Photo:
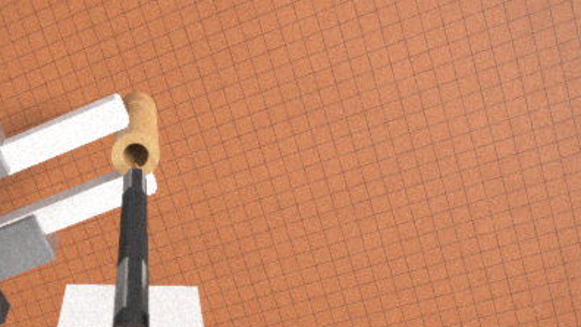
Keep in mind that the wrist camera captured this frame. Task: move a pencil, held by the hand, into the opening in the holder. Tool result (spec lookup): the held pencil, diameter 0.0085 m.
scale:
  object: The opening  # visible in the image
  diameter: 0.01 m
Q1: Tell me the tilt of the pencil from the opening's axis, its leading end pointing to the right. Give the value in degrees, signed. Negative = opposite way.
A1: 0
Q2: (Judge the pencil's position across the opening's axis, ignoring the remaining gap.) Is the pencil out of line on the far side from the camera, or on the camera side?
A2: On the far side from the camera, 2.2 mm.
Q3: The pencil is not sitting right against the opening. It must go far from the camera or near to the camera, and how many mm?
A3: Near to the camera, by 2.2 mm.
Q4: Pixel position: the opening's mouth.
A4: [135, 155]
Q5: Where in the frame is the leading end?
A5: [135, 164]
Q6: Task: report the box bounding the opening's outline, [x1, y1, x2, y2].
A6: [122, 143, 148, 168]
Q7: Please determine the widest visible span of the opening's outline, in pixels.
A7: 26 px
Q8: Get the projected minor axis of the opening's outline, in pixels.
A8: 25 px
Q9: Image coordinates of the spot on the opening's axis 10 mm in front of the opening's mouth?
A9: [135, 164]
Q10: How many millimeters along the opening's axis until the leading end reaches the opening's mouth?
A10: 3.6 mm
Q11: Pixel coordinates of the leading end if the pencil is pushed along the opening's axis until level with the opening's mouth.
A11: [135, 161]
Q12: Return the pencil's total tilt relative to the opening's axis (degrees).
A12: 0°
